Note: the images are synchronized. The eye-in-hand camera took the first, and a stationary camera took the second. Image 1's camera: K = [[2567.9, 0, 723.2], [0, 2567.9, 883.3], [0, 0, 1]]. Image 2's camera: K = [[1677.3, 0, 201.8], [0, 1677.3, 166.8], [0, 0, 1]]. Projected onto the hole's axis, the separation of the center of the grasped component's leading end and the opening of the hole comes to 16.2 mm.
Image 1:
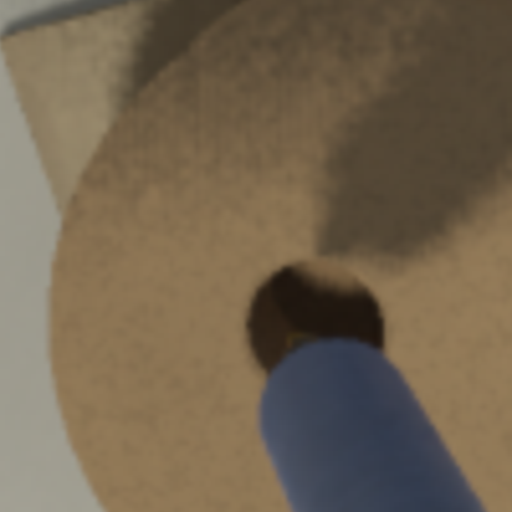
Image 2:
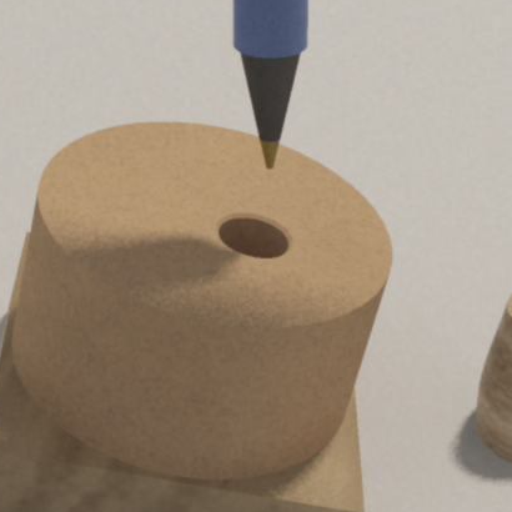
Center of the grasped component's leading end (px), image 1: (297, 338)
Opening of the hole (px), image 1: (315, 331)
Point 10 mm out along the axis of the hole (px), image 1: (305, 356)
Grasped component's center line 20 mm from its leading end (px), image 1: (331, 405)
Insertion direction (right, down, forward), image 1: [-0.05, -0.42, 0.91]
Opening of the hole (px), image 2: (254, 235)
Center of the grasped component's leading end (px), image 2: (269, 167)
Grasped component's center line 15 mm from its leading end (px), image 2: (270, 87)
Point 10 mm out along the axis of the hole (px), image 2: (266, 189)
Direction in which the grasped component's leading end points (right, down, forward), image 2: [0.01, 0.91, 0.42]
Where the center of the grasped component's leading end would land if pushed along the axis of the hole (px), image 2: (250, 243)
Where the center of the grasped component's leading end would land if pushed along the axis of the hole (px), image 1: (313, 299)

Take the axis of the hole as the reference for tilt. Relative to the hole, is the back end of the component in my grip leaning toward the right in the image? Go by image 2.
No

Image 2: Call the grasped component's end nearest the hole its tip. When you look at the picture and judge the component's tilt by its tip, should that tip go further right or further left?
The tip should go further left.

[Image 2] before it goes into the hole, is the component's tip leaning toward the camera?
yes

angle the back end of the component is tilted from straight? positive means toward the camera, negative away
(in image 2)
-5°

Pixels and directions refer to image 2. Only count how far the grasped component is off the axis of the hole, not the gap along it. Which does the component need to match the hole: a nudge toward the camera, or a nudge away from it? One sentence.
It needs a nudge away from the camera.

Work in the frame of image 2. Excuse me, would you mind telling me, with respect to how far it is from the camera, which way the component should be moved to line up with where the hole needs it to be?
Farther from the camera
